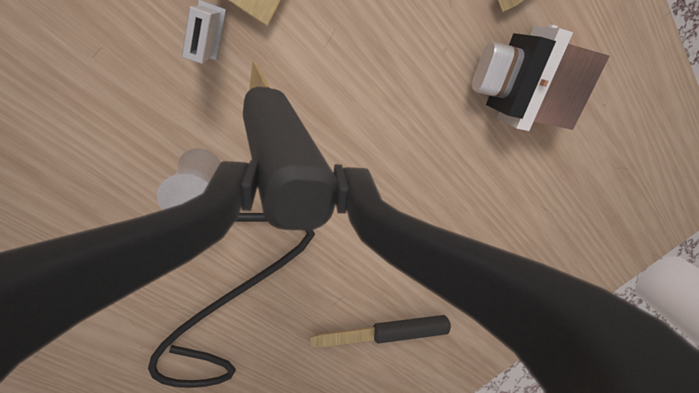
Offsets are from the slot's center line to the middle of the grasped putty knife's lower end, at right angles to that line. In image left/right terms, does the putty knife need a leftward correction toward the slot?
Yes
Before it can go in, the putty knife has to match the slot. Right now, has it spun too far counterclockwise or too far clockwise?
counterclockwise
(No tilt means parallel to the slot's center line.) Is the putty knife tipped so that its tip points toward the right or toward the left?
Its tip points toward the left.
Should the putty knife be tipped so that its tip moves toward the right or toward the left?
Its tip should move toward the right.
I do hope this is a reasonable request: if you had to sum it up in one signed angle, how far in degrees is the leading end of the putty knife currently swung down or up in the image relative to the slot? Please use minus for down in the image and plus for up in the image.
+3°
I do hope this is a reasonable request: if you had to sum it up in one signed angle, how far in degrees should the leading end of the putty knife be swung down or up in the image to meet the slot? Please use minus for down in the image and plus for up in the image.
-3°
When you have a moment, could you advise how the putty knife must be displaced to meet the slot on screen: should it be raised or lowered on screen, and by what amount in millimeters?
Raised, 16.5 mm
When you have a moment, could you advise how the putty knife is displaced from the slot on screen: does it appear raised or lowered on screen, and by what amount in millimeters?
Lowered, 16.5 mm
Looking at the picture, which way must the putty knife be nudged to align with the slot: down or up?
Up
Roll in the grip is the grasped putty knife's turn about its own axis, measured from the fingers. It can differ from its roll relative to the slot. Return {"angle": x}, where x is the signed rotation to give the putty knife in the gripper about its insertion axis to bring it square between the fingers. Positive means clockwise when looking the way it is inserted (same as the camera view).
{"angle": -8}
